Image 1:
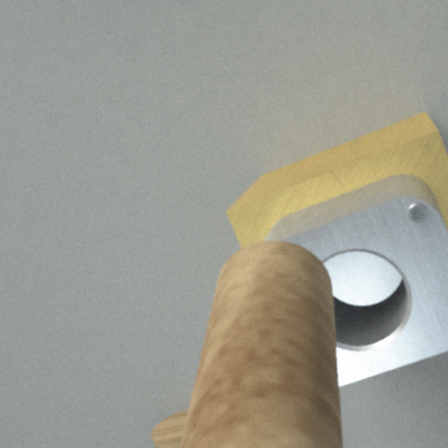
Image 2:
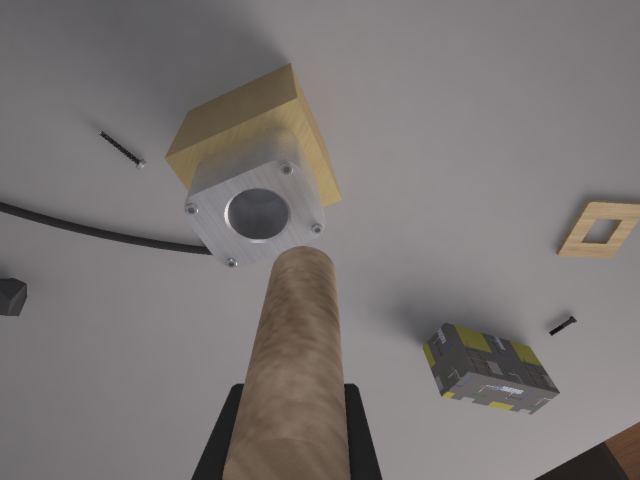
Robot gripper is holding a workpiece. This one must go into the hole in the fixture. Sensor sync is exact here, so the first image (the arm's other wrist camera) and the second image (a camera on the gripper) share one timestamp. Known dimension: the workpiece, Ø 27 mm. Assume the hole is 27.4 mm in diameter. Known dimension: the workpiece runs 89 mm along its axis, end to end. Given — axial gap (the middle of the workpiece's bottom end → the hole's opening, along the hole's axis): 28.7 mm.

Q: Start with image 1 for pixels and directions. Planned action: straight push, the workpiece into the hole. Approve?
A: Not yet. Swing the workpiece's rear end 9 deg left and 10 deg toward the camera, pivoting on its leading end. Move the workpiece 21 mm right and 7 mm away from the camera. Then guide it straight in.
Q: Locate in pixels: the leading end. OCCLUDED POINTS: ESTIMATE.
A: [274, 292]
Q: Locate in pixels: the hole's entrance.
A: [357, 301]
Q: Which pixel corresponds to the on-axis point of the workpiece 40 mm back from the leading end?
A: [265, 405]
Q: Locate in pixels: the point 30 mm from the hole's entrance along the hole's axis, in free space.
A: [352, 344]
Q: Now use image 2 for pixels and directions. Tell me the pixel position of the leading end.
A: [303, 275]
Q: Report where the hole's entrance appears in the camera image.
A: [258, 216]
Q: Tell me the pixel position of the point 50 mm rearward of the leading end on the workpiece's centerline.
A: [297, 357]
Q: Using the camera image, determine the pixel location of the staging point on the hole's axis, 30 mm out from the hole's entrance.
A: [256, 258]
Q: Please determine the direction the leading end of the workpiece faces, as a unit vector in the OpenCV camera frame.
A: [0.00, -0.42, 0.91]
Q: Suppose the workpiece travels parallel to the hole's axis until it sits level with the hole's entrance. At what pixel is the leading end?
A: [299, 235]
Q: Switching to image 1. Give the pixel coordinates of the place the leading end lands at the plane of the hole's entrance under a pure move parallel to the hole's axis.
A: [290, 257]
